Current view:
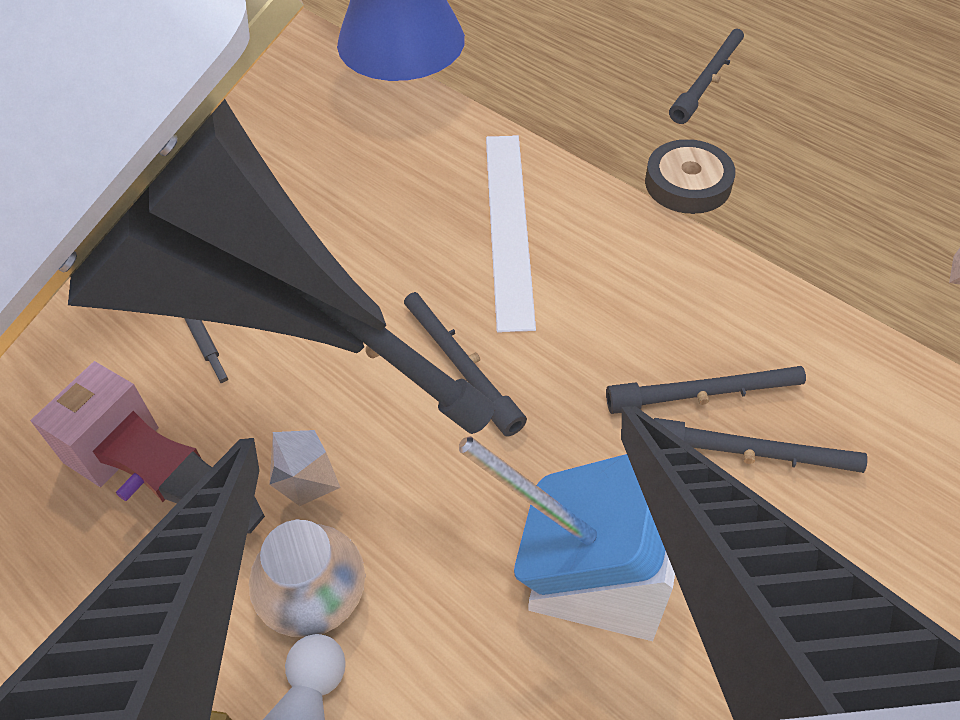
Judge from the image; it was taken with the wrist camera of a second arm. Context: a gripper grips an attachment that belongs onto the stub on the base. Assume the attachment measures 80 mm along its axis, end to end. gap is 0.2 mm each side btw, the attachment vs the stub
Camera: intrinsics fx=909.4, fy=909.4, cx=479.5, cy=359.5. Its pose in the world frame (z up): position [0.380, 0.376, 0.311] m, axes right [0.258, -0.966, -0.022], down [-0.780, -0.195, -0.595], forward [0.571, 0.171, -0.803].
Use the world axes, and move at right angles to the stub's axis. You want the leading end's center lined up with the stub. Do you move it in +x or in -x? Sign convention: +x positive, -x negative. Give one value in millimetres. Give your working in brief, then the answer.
Move down in the image ≈ 8.9 mm, along [-0.81, 0.42, -0.41]
Move away from the camera ≈ -0.2 mm, along [0.58, 0.58, -0.57]
x: 8.9 × -0.81 + -0.2 × 0.58 = -7.3 mm
=> -7.3
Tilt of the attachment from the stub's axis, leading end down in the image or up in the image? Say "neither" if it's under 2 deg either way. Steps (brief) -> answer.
Leading end at (480,417)
50 mm back along its center line: (351,317)
If it were straight, that would be at (351,317)
The difference has a component of 0.0 px up in the image
At about 3.76 px/mm, that's 0.0 / 3.76 = 0.0 mm
Its tail end leans asin(0.0 / 50) = 0° that way
=> neither
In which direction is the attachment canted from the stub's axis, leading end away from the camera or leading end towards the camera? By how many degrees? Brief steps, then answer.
If it were straight, the attachment would be seen about 61° from end-on
It's seen about 61° from end-on
Its tail end leans 61 - 61 = 0°
=> 0 deg
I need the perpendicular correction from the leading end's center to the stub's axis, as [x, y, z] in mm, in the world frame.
[-7.3, 3.6, -3.5]
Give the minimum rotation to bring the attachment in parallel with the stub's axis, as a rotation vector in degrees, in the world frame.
[0, 0, 0]
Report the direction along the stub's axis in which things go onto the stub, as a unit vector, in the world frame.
[0.00, -0.70, -0.72]
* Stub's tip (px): (463,442)
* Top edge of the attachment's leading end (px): (492,401)
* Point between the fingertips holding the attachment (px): (371,332)
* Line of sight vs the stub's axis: 61 deg
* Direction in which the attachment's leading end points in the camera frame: [0.69, 0.56, 0.46]
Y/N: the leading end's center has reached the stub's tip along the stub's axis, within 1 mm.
Yes
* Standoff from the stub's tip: 0.1 mm
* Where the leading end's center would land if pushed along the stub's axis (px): (481,417)
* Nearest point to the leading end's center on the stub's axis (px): (462,442)
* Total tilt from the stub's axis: 0 deg
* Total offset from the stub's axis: 8.9 mm
